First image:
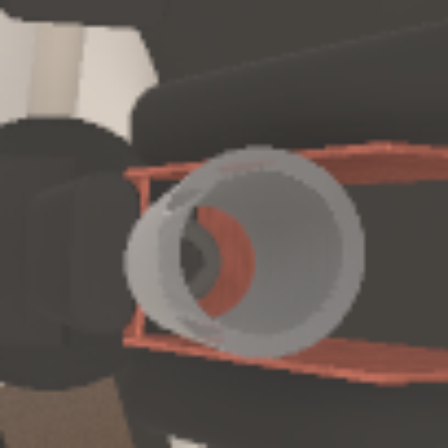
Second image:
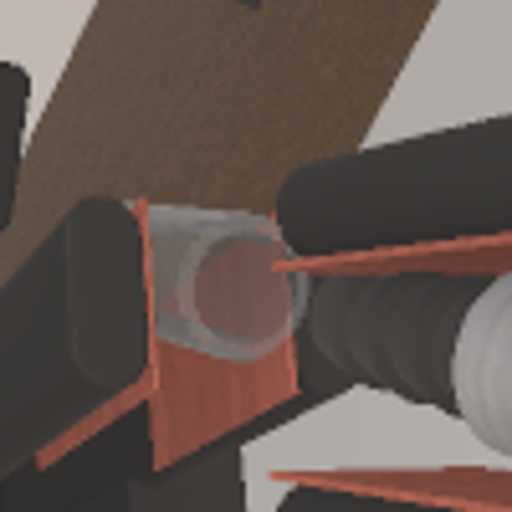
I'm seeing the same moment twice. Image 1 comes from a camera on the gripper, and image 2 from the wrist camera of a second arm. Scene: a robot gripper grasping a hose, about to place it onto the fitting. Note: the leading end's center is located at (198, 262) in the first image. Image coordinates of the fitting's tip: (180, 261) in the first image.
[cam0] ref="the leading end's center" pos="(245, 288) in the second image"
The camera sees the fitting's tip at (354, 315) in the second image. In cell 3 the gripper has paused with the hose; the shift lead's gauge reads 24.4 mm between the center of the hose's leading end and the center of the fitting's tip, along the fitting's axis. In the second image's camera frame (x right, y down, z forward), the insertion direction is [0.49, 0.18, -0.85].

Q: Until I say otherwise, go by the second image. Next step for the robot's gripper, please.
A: It's lined up and straight, so push it straight on.
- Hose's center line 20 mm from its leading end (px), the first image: (222, 258)
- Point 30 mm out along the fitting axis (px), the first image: (203, 263)
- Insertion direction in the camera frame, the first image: [-0.09, -0.04, 1.00]
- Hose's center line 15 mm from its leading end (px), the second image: (190, 276)
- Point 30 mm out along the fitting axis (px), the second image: (225, 282)
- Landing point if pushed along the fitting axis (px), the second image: (353, 315)
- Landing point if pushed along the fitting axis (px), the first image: (180, 261)
